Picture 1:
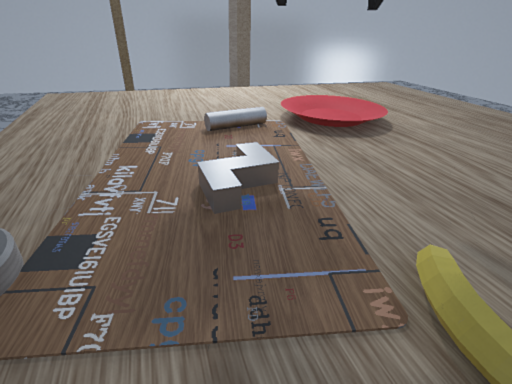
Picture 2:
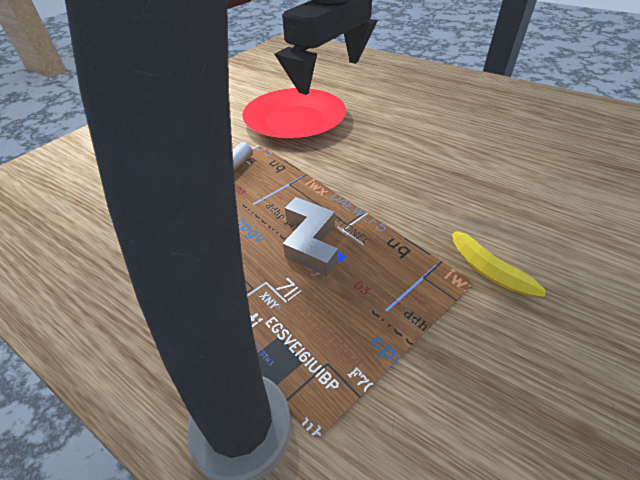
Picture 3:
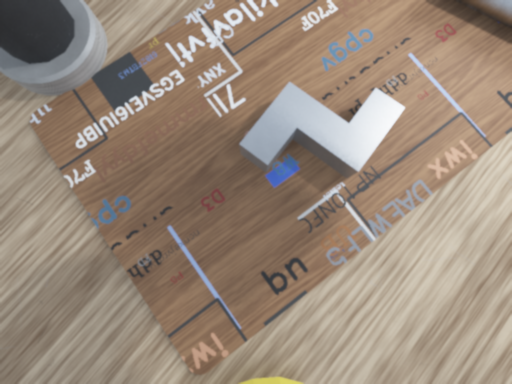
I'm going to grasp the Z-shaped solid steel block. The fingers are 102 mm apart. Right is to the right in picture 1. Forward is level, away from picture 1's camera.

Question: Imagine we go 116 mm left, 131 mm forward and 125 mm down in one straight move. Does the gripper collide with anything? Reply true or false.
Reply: false
